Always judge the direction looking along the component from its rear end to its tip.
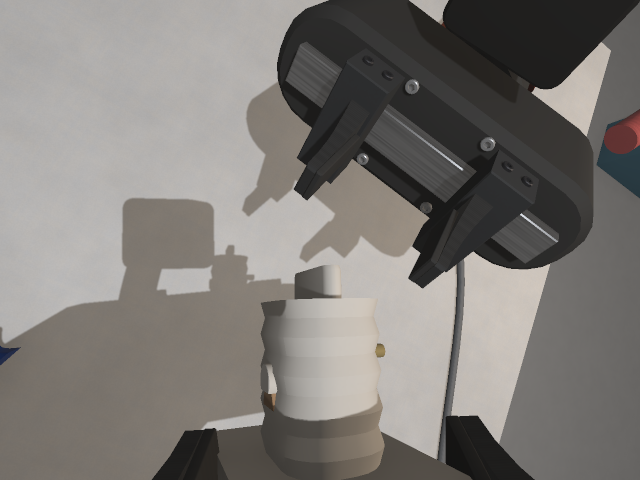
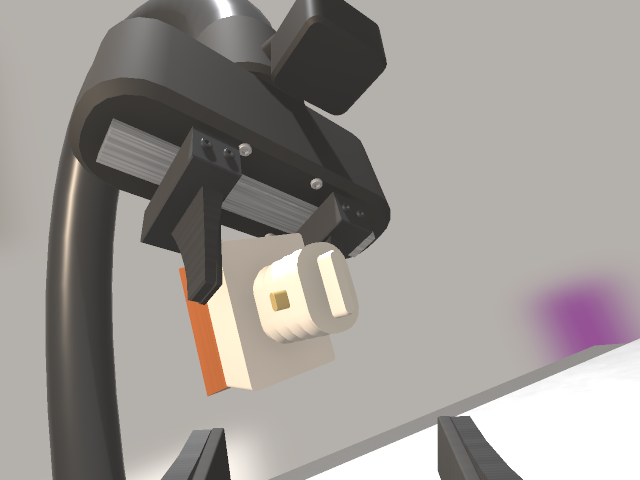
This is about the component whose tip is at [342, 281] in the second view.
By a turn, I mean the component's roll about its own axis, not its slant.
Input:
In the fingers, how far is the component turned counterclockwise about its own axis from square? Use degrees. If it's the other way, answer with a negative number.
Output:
-23.5
